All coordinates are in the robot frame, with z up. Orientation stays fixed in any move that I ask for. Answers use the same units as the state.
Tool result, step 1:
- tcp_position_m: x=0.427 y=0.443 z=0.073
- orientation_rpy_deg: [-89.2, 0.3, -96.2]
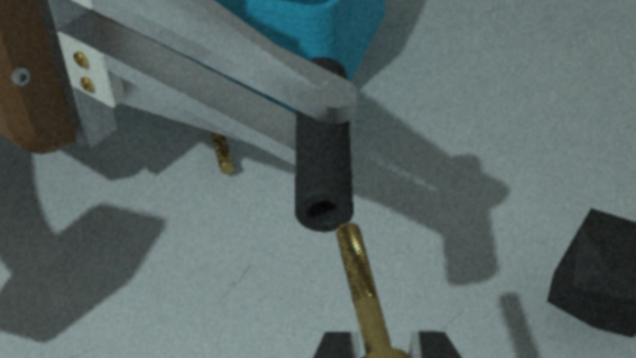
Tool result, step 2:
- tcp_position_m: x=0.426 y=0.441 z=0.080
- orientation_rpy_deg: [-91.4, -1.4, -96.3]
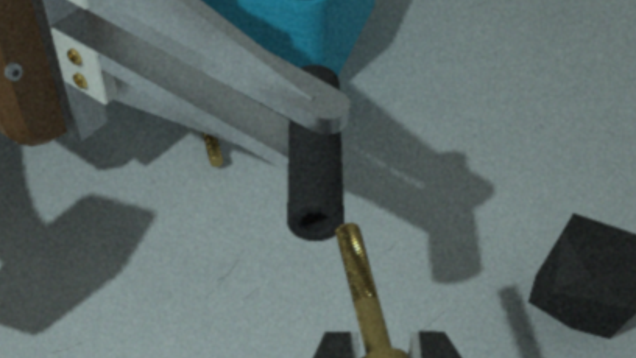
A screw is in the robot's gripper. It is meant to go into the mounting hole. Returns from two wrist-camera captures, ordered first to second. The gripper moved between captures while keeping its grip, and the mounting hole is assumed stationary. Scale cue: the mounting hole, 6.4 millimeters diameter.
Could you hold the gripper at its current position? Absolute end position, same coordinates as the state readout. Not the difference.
x=0.426 y=0.441 z=0.080
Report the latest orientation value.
[-91.4, -1.4, -96.3]
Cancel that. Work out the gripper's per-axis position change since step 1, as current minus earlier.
x=-0.001 y=-0.002 z=0.007
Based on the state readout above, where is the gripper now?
x=0.426 y=0.441 z=0.080
